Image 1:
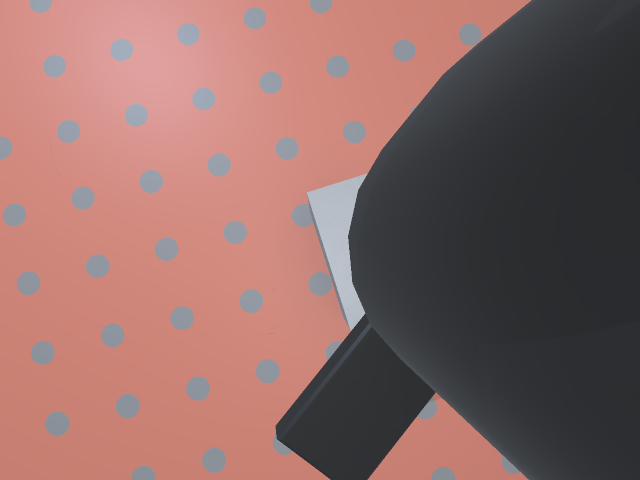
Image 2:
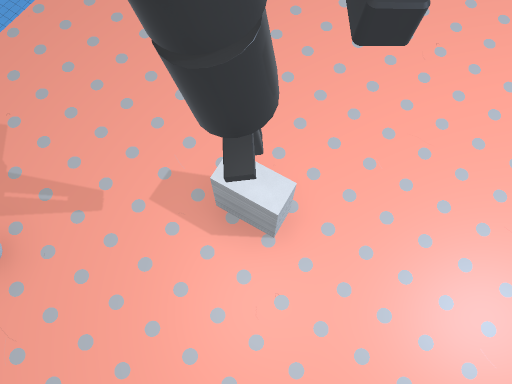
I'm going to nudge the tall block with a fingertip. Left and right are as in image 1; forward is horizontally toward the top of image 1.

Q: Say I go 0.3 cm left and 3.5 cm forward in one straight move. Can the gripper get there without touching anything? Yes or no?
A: Yes
